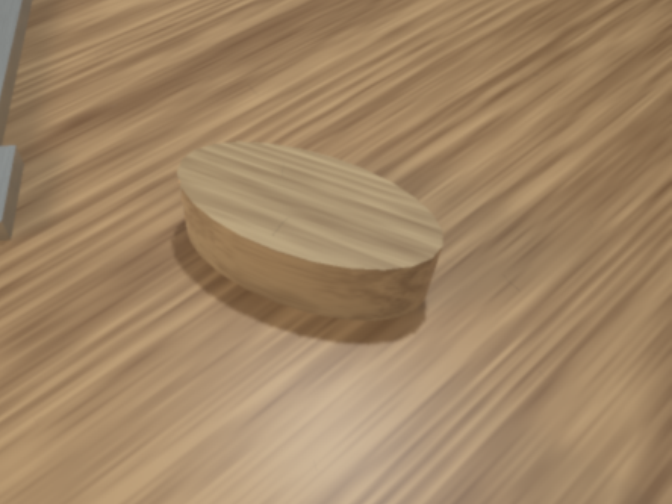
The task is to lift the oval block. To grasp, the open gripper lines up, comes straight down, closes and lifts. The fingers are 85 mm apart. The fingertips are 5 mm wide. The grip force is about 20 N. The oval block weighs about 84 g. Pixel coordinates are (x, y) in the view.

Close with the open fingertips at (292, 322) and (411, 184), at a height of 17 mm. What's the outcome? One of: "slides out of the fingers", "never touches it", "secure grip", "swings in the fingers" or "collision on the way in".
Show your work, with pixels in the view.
Way in: clear.
The fingers overlap it by 16 mm from their tips.
Width at the pads: 48 mm
Once gripped, the pads press on it about 10° from head-on.
Weight: about 84 g
Center of mass: (303, 228), 22 mm horizontally from the middle of where it's gripped
The pads can hold that.
Answer: secure grip
